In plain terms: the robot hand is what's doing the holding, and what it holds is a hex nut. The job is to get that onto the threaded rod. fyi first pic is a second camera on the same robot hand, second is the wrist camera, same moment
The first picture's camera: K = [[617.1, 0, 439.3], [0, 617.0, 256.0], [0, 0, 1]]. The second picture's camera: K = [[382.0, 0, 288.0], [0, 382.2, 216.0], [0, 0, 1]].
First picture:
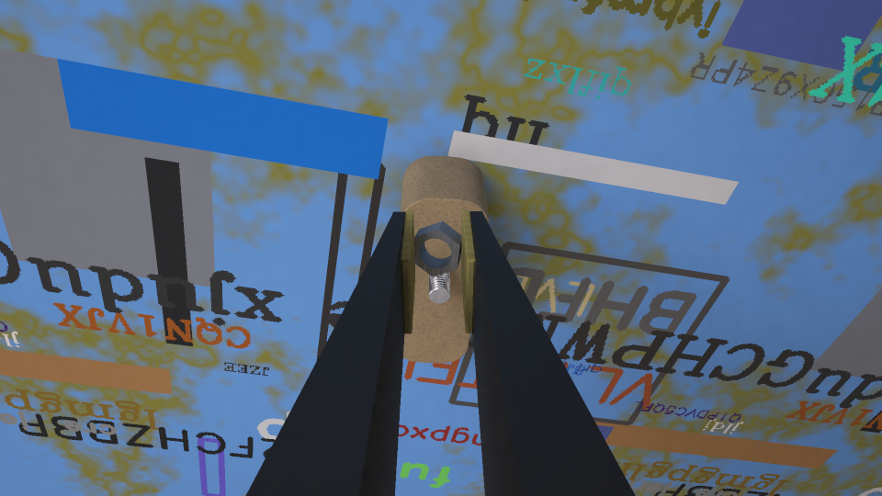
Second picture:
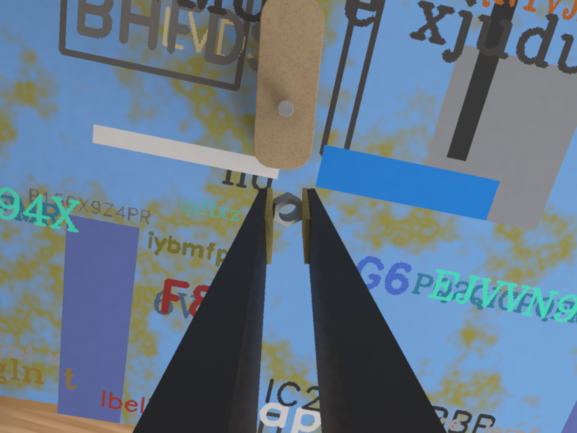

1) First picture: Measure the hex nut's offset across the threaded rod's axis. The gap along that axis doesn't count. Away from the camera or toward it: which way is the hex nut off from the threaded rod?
toward
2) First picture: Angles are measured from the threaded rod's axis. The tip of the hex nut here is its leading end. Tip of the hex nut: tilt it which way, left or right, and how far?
11° to the left
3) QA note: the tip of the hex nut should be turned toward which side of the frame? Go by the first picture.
Left
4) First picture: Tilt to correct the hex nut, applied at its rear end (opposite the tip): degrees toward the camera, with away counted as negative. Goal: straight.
-16°
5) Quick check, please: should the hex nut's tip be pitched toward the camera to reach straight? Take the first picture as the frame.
Yes
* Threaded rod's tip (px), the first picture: [439, 296]
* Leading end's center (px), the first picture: [440, 244]
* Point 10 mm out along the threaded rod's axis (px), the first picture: [439, 323]
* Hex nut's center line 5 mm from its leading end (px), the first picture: [435, 253]
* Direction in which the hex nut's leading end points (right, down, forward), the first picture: [0.18, -0.40, 0.90]
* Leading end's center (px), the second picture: [286, 205]
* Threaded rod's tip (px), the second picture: [285, 108]
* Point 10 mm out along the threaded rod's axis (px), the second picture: [285, 108]
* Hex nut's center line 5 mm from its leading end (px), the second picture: [288, 212]
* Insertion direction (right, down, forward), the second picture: [0.00, -0.27, 0.96]
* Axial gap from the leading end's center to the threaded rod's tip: 17.8 mm
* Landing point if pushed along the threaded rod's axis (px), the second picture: [286, 194]
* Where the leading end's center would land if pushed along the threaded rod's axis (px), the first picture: [439, 197]
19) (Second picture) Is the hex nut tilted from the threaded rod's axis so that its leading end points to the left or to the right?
Left
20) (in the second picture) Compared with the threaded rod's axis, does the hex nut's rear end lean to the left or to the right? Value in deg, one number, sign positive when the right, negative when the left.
11
